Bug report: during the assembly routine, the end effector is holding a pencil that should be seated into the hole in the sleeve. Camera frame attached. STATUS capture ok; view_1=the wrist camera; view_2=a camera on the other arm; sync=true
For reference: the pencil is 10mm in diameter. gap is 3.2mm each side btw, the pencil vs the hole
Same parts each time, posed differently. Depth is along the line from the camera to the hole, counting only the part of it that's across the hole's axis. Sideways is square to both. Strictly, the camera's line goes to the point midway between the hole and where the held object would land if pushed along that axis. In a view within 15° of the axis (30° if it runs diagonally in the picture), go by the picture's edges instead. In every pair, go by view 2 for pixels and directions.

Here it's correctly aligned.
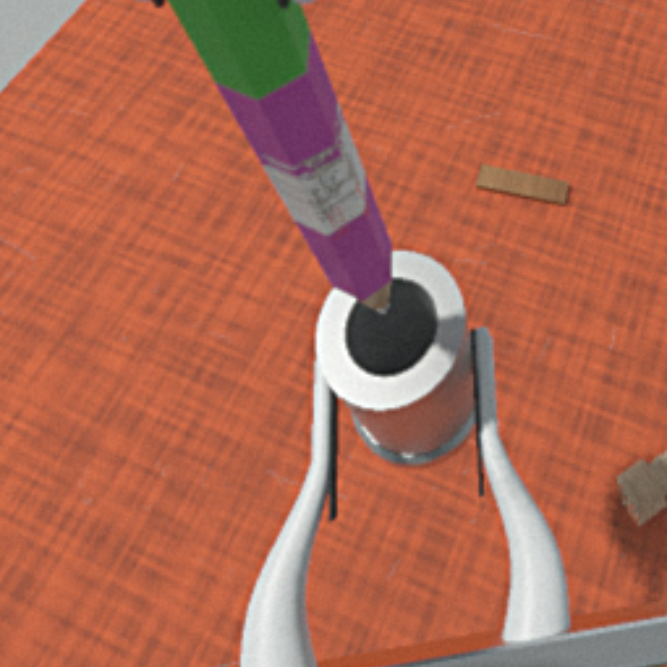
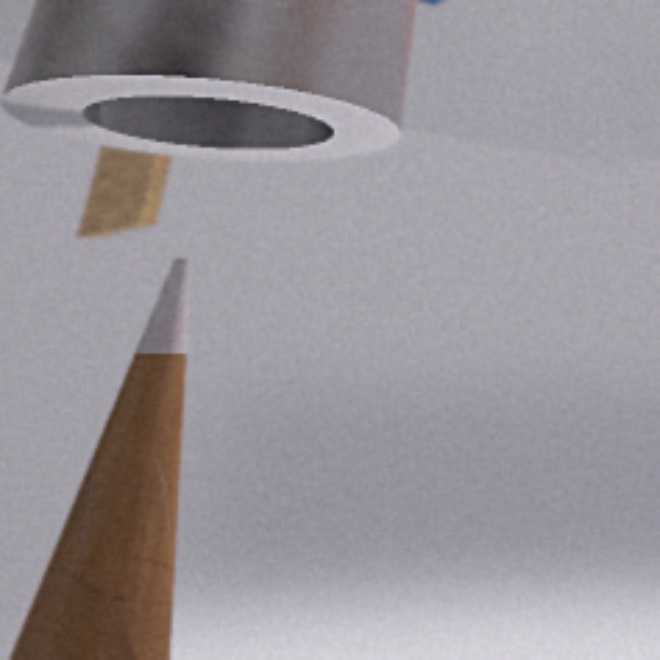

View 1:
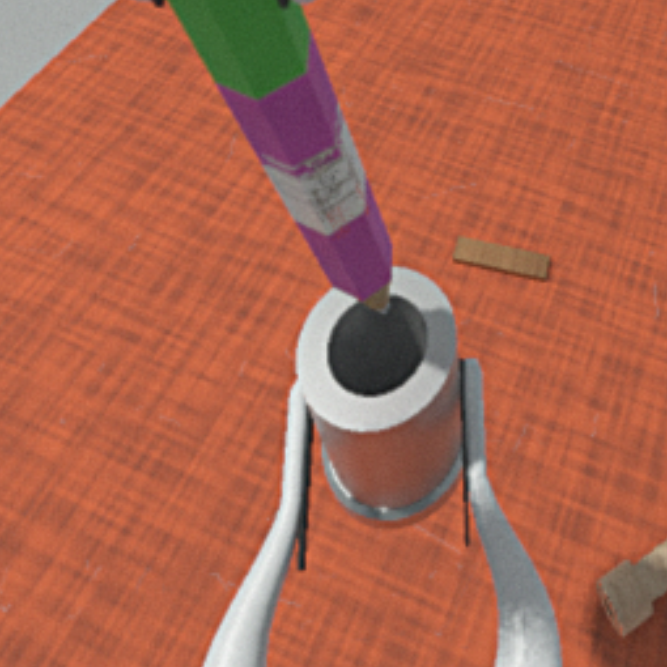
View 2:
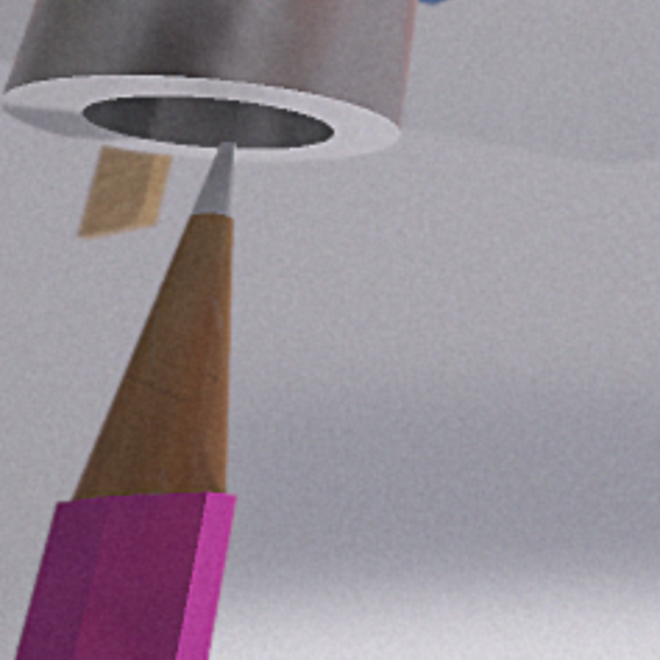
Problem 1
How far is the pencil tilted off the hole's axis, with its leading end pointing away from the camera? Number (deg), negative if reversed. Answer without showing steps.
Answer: 8
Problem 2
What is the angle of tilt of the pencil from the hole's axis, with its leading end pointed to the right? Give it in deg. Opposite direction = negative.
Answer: 0
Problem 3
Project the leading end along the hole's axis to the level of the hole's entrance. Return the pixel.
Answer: [228, 141]
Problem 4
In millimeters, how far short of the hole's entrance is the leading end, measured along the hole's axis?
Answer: 0.2 mm

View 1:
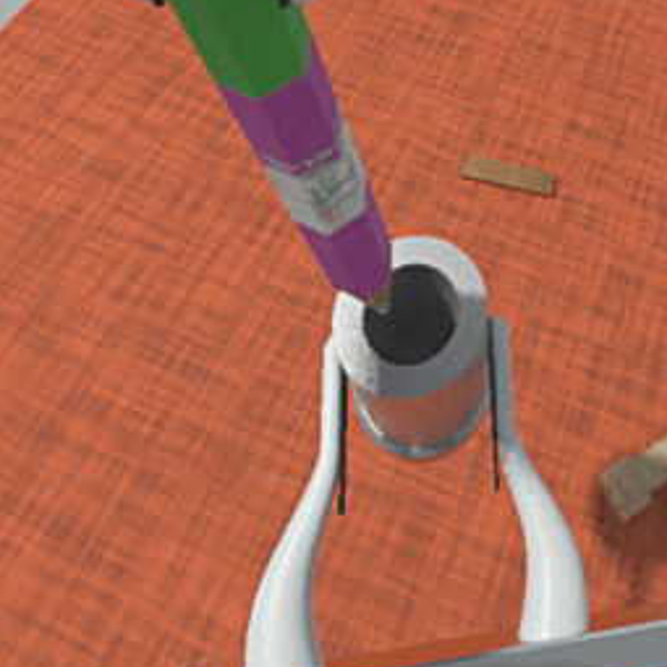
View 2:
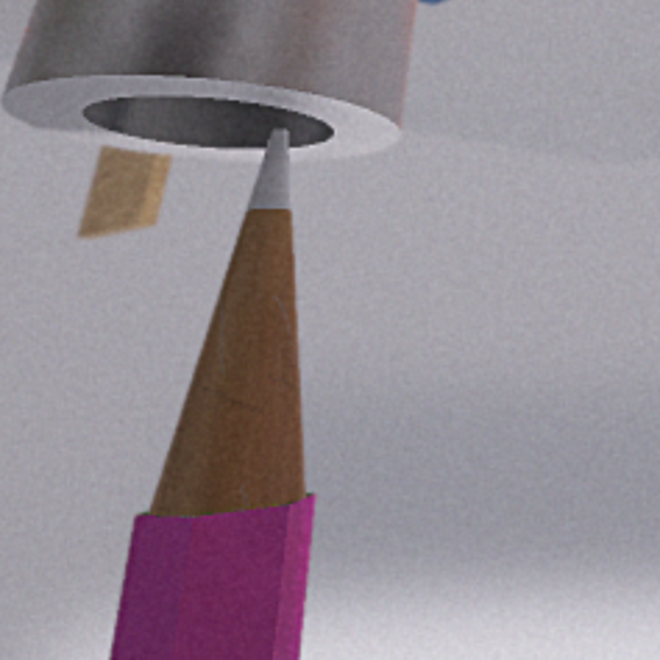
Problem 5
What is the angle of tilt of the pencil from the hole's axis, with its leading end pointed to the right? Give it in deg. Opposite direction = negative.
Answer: -3
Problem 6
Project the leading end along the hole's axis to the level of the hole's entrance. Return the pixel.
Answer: [280, 128]
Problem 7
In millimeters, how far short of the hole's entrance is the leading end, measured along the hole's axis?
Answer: 0.2 mm
